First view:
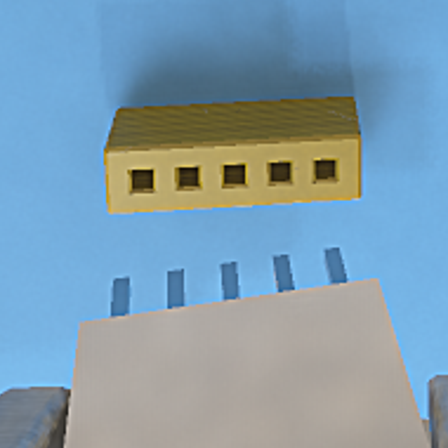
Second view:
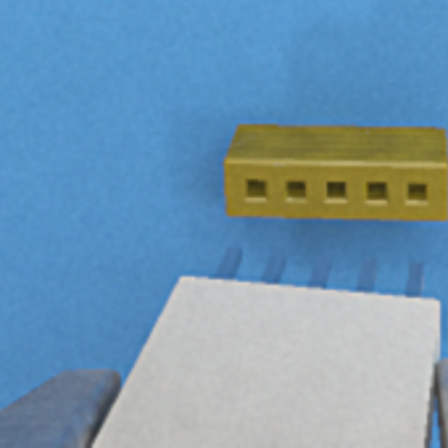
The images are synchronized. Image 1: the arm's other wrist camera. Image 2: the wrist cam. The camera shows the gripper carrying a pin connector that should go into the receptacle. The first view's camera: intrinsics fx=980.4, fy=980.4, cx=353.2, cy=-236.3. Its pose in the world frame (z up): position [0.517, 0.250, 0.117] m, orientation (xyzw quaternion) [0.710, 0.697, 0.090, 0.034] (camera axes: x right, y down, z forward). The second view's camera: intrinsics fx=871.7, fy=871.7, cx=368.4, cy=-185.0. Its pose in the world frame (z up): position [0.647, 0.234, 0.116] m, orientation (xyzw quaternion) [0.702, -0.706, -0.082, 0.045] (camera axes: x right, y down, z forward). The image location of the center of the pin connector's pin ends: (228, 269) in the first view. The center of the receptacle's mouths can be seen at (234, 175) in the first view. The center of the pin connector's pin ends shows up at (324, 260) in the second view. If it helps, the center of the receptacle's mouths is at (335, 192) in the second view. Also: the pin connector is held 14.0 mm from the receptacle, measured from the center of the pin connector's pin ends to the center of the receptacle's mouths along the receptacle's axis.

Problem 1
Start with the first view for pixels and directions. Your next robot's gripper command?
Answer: Swing the pin connector's back end 6° left, pivoting on its leading end. Move the pin connector 1.1 mm towards the camera. Then push it straight in.
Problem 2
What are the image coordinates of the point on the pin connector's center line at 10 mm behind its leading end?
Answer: (235, 345)
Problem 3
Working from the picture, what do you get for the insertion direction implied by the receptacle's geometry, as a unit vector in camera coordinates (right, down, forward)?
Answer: [-0.08, -0.17, 0.98]
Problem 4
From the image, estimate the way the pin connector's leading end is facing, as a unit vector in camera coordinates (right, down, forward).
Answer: [-0.18, -0.17, 0.97]
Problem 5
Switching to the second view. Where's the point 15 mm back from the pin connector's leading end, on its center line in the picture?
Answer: (291, 370)
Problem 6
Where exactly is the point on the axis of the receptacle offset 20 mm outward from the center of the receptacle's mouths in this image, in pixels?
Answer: (318, 309)
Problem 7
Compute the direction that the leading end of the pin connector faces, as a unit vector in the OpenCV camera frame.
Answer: [0.15, -0.18, 0.97]
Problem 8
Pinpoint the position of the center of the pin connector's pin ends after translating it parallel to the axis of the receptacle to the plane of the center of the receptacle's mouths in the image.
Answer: (335, 184)
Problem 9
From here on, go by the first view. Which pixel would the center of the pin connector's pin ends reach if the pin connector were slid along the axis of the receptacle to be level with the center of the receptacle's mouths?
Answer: (234, 184)
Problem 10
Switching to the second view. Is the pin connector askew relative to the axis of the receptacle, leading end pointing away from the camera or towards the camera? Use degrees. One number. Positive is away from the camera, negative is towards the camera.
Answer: -1
